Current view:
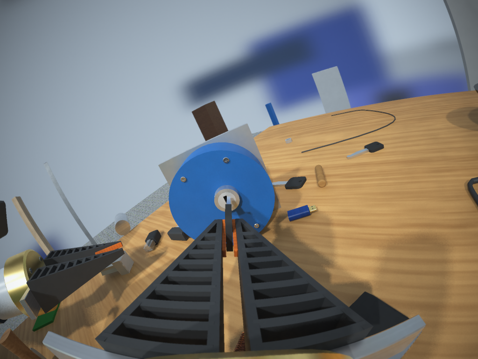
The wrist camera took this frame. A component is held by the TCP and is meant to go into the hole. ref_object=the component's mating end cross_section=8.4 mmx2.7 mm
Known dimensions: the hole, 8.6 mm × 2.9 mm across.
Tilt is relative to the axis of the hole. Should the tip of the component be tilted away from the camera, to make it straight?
No
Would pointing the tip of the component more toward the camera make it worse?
No
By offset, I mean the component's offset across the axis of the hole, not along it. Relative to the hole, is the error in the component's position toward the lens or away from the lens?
Toward the lens
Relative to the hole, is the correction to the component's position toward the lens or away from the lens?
Away from the lens
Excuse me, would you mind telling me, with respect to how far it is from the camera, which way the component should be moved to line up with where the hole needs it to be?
Farther from the camera
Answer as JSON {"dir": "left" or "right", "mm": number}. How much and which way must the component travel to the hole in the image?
{"dir": "left", "mm": 1.4}
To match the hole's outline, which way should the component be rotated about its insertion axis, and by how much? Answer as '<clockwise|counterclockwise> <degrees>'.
counterclockwise 22
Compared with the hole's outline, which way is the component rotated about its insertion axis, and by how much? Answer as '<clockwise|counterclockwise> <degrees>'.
clockwise 22
